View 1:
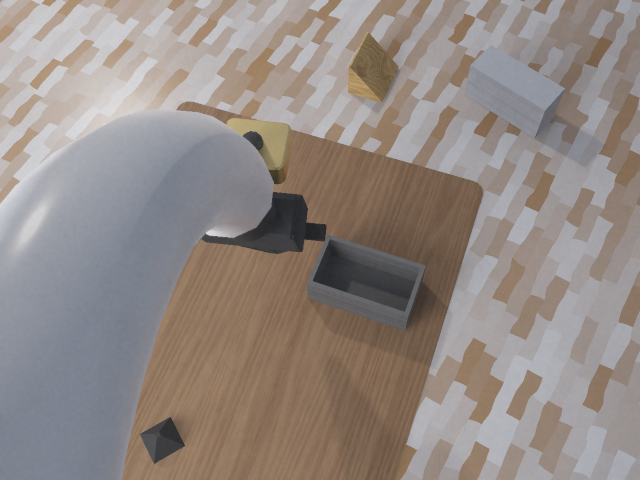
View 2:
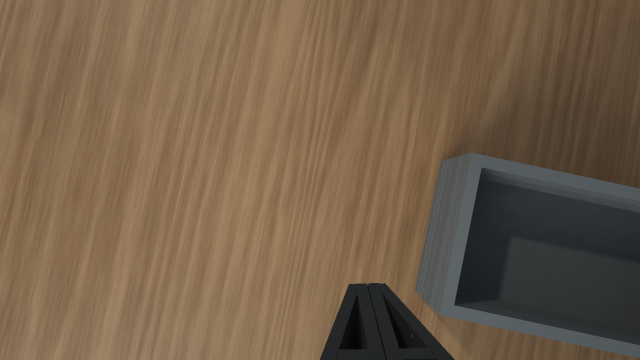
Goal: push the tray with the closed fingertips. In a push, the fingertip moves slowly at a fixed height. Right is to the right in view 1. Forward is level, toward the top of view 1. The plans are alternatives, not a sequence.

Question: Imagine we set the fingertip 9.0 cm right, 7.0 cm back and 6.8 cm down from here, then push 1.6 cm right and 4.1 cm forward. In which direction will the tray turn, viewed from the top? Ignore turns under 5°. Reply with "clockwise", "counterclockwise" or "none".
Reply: counterclockwise

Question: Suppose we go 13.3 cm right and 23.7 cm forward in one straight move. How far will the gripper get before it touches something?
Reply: All the way

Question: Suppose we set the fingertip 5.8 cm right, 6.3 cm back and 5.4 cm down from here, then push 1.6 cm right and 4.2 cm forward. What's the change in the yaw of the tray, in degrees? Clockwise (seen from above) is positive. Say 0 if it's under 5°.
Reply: 0

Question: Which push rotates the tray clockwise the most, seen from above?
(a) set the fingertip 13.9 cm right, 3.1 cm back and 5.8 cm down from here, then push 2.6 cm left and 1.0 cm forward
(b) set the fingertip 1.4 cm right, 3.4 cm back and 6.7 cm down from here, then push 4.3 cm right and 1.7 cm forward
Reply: (b)

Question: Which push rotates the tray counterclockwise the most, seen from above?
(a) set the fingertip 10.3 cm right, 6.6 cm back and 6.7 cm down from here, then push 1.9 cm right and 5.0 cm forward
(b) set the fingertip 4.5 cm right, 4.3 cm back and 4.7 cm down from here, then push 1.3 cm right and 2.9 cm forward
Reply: (a)

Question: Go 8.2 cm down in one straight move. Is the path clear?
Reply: No
